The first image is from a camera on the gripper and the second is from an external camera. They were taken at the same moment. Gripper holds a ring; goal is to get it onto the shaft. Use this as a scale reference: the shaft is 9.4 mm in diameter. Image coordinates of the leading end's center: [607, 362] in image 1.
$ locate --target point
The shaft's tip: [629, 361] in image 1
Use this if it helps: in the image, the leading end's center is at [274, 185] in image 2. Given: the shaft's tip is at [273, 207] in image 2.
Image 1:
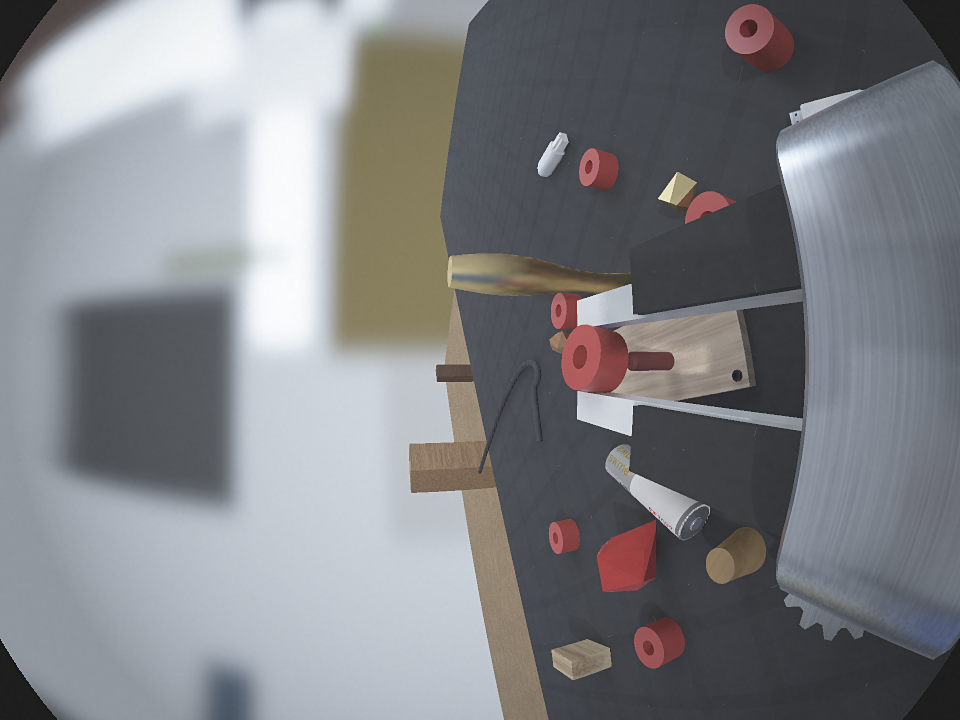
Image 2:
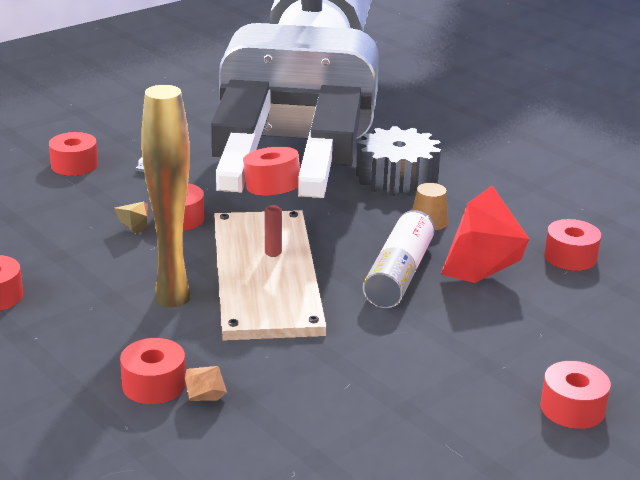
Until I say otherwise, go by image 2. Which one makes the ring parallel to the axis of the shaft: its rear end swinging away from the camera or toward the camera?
toward
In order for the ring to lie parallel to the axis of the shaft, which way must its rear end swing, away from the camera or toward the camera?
toward
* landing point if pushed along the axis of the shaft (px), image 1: [629, 361]
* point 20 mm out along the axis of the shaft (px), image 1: [594, 361]
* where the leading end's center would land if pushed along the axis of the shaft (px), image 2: [274, 207]
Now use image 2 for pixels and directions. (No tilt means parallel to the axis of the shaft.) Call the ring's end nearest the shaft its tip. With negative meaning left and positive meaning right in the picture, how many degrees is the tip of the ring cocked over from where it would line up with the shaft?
7°
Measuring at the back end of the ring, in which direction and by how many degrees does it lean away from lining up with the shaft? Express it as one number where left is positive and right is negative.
+7°
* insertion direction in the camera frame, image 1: [0.97, 0.00, 0.23]
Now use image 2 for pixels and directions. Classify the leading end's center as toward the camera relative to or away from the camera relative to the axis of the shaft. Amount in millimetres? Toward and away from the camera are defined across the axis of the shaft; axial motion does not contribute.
0.4 mm away
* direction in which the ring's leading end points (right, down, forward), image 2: [0.11, 0.91, 0.39]
